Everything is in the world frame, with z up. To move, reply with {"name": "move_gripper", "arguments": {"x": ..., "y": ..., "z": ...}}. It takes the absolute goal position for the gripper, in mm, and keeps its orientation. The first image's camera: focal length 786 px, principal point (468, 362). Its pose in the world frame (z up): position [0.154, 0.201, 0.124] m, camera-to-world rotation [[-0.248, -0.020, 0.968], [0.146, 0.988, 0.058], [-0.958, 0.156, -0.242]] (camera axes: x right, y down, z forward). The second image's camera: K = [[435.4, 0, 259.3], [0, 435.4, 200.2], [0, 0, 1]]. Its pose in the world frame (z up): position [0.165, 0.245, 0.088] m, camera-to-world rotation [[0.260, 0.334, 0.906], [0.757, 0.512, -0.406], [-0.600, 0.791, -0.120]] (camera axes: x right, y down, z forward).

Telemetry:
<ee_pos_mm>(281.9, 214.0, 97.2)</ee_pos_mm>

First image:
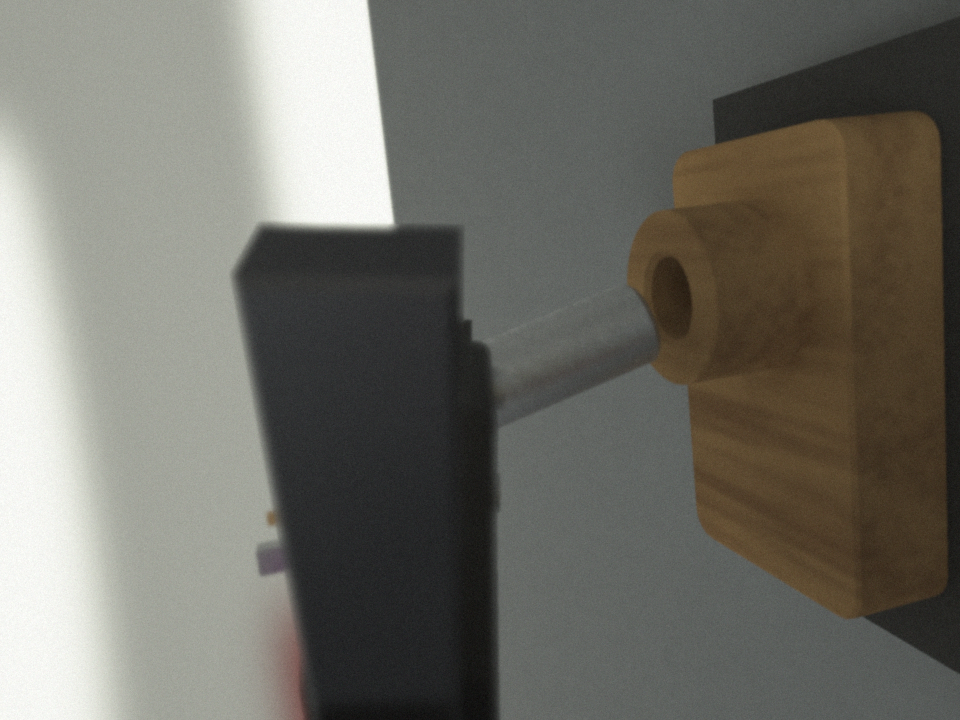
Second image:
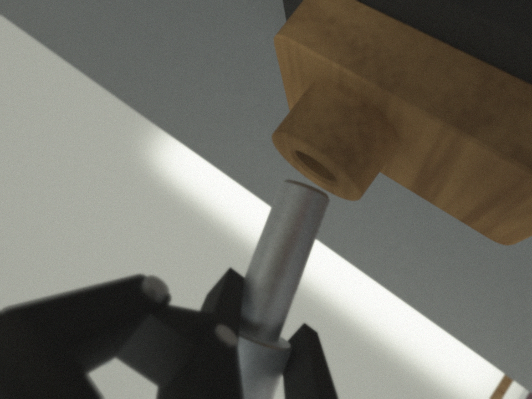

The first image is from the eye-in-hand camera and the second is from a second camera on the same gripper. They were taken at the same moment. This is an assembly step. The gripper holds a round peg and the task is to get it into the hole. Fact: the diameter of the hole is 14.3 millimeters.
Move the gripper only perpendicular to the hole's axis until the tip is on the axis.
{"name": "move_gripper", "arguments": {"x": 285.3, "y": 211.2, "z": 97.2}}
